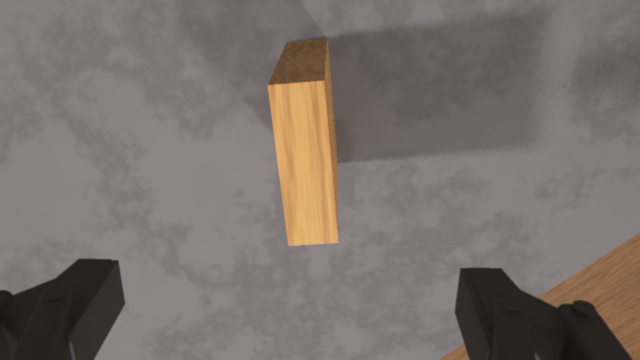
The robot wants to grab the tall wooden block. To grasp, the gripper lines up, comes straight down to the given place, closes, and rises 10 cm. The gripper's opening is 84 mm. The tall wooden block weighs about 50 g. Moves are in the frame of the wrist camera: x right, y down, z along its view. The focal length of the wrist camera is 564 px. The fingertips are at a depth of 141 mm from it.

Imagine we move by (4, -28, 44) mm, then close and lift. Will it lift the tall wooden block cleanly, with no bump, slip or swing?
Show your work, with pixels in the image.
Open fingertips: (182, 174) and (437, 179)
Their height above the table: 84 mm
Way in: clear.
Between the pads: nothing. They close 8 mm short of it.
Answer: No.

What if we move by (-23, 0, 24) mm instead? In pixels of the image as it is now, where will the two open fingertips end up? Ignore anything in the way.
(74, 267) and (359, 273)

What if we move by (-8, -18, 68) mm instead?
(165, 200) and (391, 205)

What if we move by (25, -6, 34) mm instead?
(241, 242) and (511, 248)

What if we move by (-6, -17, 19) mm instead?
(123, 211) and (417, 218)

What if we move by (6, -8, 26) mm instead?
(172, 239) and (454, 246)

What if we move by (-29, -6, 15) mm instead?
(35, 251) and (337, 258)

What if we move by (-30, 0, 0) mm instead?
(1, 281) and (334, 289)
